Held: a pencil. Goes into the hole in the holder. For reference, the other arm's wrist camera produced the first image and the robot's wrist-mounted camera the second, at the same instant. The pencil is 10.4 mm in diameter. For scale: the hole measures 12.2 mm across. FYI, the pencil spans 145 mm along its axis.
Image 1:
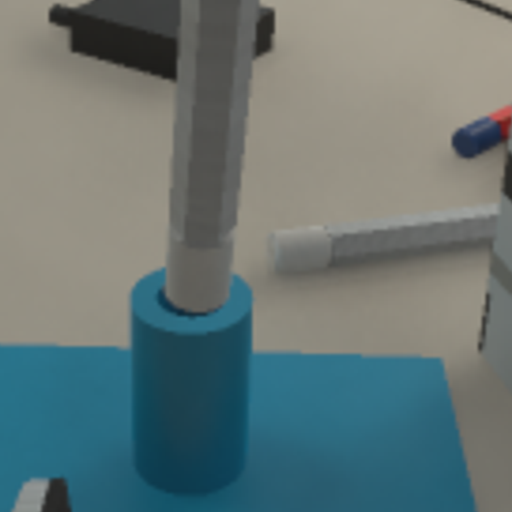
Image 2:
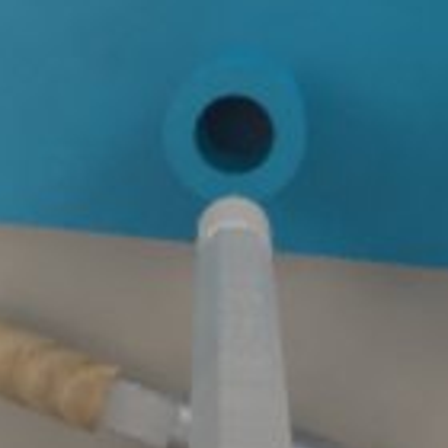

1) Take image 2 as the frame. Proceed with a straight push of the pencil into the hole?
No. Swing the pencil's back end 3 deg to the left and 8 deg toward the top of the picture, pivoting on its leading end. Shift the pencil 13 mm toward the top of the picture. Then guide it straight in.

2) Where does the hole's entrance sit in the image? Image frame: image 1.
(191, 296)

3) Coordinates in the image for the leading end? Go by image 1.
(196, 294)

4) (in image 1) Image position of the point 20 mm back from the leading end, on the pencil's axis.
(204, 193)

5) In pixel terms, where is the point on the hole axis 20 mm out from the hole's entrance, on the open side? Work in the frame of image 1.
(192, 195)

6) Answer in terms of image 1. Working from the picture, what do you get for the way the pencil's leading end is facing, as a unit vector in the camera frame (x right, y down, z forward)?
[-0.09, 0.83, 0.56]

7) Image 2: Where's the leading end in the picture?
(233, 229)

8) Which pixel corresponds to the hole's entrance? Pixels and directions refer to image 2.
(234, 134)

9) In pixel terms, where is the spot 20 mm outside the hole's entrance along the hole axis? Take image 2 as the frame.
(229, 148)

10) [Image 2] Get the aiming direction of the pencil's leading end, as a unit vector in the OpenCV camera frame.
[0.02, -0.24, 0.97]

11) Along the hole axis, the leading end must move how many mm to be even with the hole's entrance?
9 mm

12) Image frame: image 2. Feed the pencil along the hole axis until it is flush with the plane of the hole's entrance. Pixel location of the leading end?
(236, 220)

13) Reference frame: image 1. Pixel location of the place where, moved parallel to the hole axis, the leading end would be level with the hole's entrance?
(196, 341)
